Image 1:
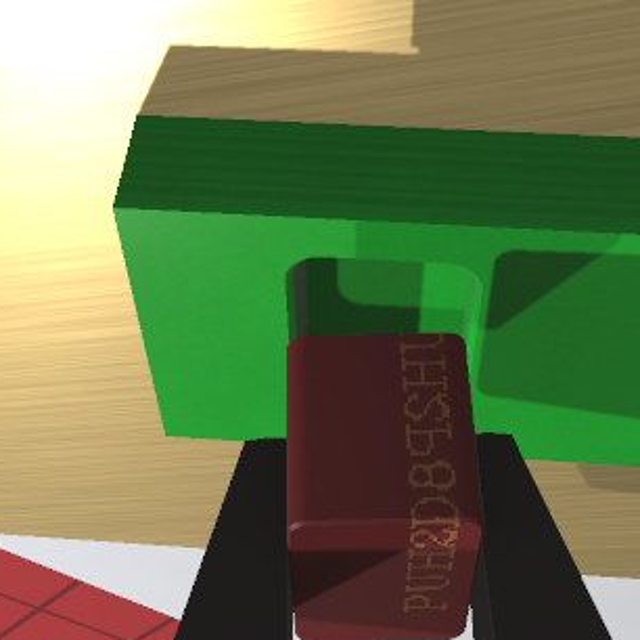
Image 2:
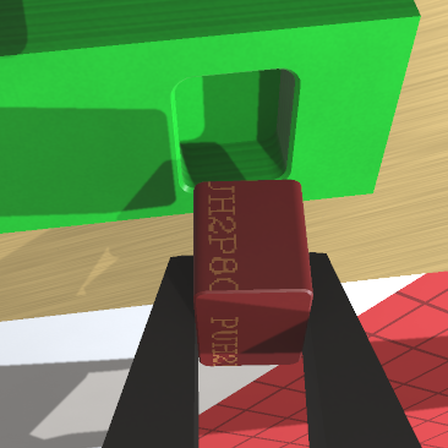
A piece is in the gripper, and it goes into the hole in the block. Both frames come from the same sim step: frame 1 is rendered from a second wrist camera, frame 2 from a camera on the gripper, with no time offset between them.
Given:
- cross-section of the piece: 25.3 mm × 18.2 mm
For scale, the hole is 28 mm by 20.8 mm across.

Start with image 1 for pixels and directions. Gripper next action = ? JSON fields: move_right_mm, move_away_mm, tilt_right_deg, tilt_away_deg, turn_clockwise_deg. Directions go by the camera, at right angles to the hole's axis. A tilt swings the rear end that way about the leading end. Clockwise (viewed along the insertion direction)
{"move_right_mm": 0.2, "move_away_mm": 7.6, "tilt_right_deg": -6, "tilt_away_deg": 0, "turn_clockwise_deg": 0}
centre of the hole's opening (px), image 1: [380, 346]
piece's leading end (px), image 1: [374, 407]
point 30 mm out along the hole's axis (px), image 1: [363, 562]
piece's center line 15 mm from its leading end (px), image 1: [379, 526]
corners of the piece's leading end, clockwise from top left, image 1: [285, 333], [467, 329], [449, 470], [295, 473]
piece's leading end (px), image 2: [246, 225]
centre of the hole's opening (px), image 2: [235, 137]
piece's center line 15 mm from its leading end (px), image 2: [249, 295]
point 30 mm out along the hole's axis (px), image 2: [260, 270]
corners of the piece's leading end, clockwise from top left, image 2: [193, 180], [302, 177], [291, 264], [199, 266]
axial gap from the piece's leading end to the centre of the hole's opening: 14.9 mm
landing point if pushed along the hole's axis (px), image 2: [235, 165]
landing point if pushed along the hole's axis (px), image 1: [382, 304]
